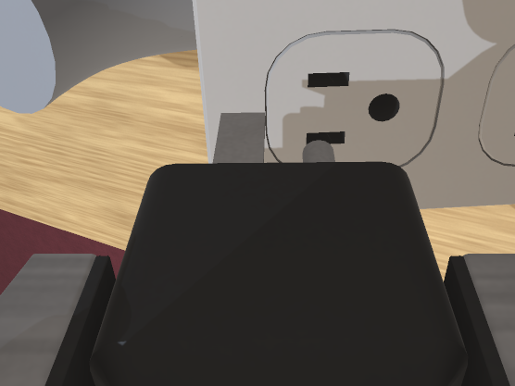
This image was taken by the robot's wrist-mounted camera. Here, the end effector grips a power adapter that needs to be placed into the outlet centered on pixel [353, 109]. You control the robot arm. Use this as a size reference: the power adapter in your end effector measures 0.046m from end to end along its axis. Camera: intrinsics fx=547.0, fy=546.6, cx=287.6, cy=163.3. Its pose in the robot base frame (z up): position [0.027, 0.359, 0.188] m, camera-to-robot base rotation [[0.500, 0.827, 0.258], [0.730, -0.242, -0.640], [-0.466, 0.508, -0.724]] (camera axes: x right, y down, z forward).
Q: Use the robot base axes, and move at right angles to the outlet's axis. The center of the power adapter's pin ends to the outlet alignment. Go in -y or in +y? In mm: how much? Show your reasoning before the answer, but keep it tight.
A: Move right ≈ 13.9 mm, along [0.26, 0.81, -0.52]
Move away from the camera ≈ 8.9 mm, along [0.92, -0.38, -0.14]
y: 13.9 × 0.81 + 8.9 × -0.38 = 7.9 mm
Answer: +y, 7.9 mm
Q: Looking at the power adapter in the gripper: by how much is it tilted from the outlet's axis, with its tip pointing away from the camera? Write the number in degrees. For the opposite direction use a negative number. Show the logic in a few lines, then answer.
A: If it were straight, the power adapter would be seen about 34° from end-on
It's seen about 34° from end-on
Its back end leans 34 - 34 = 0°
Answer: 0
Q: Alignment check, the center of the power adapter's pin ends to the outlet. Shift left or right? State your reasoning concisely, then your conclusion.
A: Tip at (279, 151), outlet at (353, 109)
Gap along the axis ≈ 21.0 mm
Pushed straight in, it lands at (270, 88)
Its miss has a component of 74.9 px left
Scale that way ≈ 5.37 px/mm
Offset = 74.9 / 5.37 = 13.9 mm
Answer: Right
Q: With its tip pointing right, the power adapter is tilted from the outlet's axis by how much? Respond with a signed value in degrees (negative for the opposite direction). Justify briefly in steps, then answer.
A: Tip at (279, 151)
30 mm back along its center line: (279, 308)
If it were straight, that would be at (299, 307)
The difference has a component of 19.1 px left
At about 9.28 px/mm, that's 19.1 / 9.28 = 2.1 mm
Its back end leans asin(2.1 / 30) = 4° that way, so its tip points right
Answer: 4
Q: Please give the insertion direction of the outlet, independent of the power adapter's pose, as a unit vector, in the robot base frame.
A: [-0.31, -0.45, -0.84]
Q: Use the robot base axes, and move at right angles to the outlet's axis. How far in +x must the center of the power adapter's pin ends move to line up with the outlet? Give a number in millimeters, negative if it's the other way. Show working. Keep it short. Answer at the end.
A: Move right ≈ 13.9 mm, along [0.26, 0.81, -0.52]
Move away from the camera ≈ 8.9 mm, along [0.92, -0.38, -0.14]
x: 13.9 × 0.26 + 8.9 × 0.92 = 11.8 mm
Answer: 11.8
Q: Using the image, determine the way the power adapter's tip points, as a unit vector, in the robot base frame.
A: [-0.27, -0.40, -0.88]
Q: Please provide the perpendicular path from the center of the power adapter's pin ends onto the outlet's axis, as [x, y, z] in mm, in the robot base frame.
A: [11.7, 8.0, -8.5]
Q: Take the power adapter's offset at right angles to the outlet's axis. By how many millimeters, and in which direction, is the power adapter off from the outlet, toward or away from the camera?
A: 8.9 mm toward the camera
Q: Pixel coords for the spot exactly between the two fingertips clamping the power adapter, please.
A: (280, 324)
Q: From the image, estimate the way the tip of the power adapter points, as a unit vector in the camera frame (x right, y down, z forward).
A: [-0.02, -0.57, 0.82]
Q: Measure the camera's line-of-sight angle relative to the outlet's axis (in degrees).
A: 32°
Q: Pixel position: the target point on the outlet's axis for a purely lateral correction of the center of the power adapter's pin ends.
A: (378, 173)
